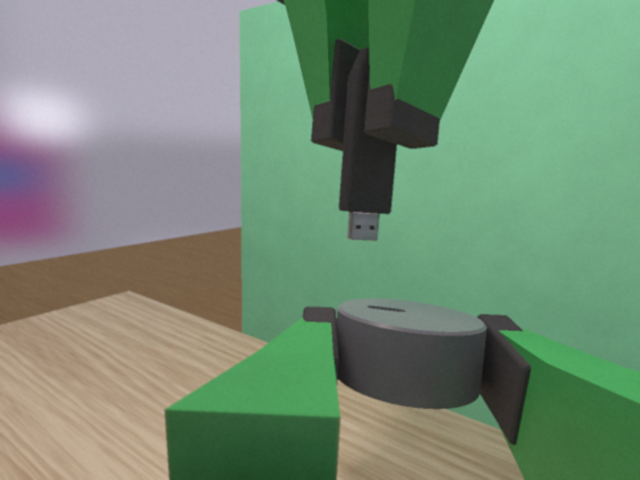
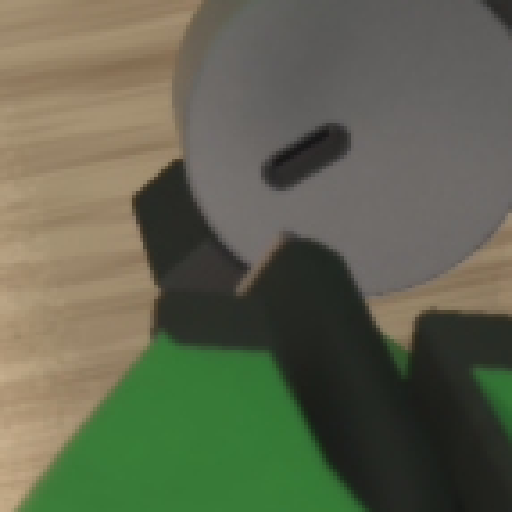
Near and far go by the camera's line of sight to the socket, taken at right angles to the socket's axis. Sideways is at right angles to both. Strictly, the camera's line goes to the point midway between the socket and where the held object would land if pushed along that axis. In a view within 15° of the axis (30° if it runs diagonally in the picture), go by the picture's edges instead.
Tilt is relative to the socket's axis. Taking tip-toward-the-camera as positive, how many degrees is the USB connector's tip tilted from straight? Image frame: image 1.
-4 degrees
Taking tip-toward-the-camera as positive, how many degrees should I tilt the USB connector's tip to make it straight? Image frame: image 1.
4 degrees
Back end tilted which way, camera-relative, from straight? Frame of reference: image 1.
Toward the camera.
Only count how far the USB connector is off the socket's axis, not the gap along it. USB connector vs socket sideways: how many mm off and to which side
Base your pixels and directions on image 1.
7.6 mm, left
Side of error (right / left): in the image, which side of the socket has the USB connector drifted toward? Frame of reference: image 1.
Left
